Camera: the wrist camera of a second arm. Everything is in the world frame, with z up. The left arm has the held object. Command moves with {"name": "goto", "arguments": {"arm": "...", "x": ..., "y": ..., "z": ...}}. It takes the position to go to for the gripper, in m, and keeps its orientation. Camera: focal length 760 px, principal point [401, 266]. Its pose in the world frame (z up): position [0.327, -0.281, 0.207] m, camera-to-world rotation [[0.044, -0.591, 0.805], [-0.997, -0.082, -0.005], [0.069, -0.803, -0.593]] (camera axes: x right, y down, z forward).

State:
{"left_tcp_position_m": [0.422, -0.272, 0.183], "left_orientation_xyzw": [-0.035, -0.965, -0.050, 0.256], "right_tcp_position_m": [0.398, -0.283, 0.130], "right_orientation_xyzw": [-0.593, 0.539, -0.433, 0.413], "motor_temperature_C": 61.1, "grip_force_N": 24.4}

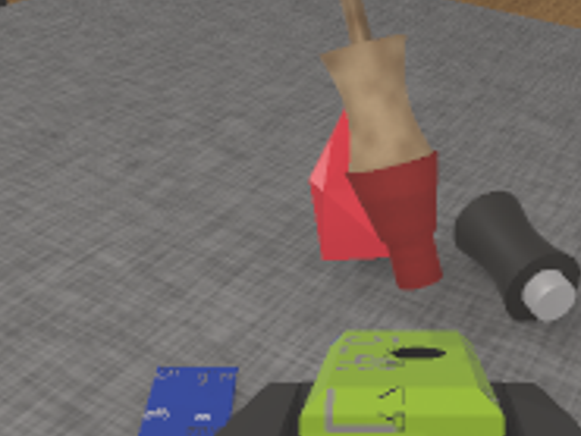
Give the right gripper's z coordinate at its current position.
0.130
